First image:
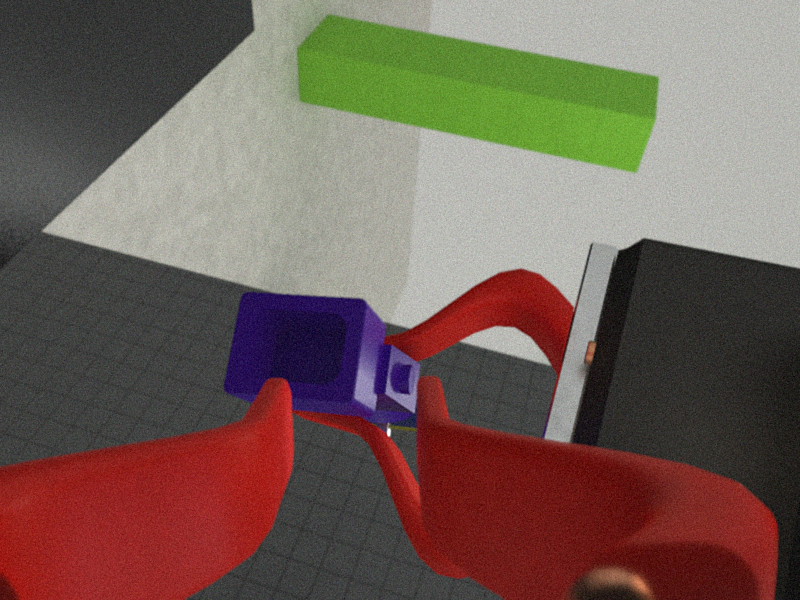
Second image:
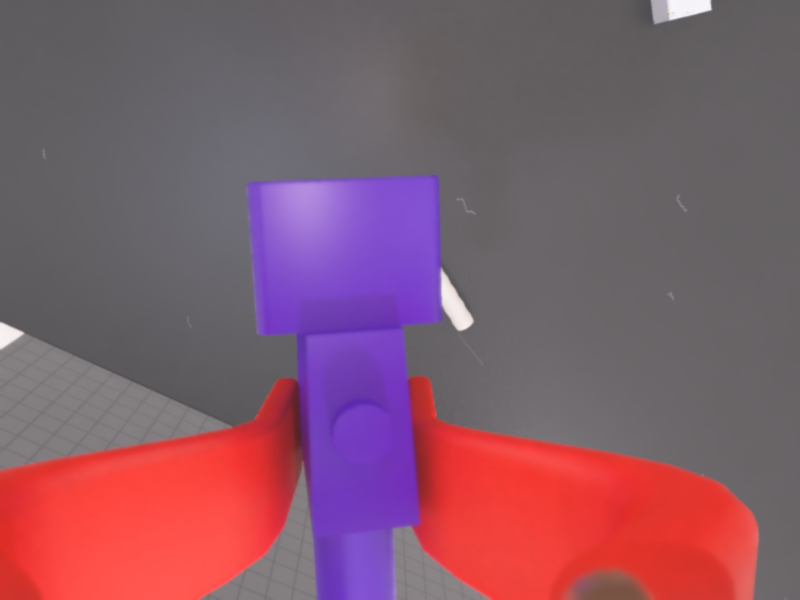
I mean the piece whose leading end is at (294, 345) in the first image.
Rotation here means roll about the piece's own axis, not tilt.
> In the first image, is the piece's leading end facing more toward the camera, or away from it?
toward
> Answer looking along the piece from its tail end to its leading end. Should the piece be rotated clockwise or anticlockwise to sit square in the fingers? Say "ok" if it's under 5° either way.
anticlockwise
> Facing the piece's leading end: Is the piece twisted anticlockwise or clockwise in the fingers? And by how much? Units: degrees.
anticlockwise, 10°
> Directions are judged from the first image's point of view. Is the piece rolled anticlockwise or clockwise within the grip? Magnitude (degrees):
anticlockwise, 10°
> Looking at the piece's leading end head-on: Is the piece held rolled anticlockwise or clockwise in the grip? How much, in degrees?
anticlockwise, 10°
